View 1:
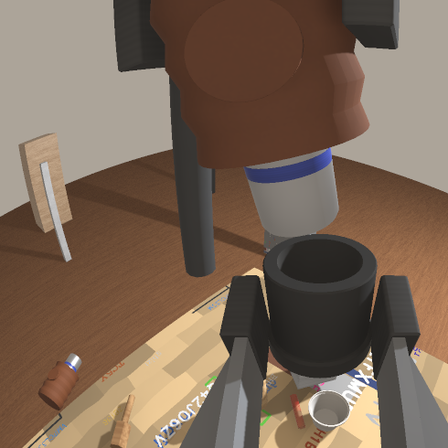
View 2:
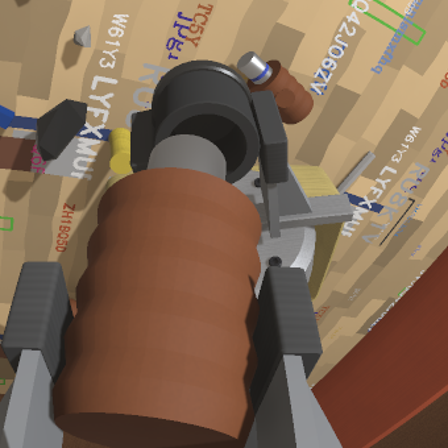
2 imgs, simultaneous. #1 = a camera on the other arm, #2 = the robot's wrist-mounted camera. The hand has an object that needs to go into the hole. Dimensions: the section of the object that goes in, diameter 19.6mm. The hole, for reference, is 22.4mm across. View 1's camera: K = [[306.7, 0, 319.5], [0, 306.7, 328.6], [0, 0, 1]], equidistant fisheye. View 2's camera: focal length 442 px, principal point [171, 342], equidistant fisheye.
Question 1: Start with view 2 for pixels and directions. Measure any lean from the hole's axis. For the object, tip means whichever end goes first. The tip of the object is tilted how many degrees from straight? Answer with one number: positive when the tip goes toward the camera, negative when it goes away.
+9.0°

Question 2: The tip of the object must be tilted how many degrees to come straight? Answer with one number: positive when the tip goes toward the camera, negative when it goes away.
-9.0°

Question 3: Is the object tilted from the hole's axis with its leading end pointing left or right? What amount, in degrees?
7.5° right

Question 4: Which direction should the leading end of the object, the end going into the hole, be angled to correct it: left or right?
left

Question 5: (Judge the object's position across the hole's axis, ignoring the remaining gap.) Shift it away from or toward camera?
Away

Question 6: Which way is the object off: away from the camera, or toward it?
toward

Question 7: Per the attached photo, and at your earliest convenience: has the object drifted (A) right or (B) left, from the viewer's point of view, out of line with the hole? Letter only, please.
B

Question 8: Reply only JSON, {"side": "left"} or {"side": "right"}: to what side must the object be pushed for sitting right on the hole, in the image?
{"side": "right"}
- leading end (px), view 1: [300, 215]
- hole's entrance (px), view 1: [319, 258]
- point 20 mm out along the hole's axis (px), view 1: [319, 184]
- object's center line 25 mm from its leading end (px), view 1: [278, 120]
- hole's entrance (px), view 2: [206, 148]
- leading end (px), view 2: [187, 162]
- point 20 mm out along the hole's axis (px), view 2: [211, 190]
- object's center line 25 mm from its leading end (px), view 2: [177, 237]
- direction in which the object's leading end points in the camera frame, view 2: [0.12, -0.91, 0.40]
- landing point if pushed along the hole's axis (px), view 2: [187, 141]
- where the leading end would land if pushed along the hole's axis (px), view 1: [301, 252]
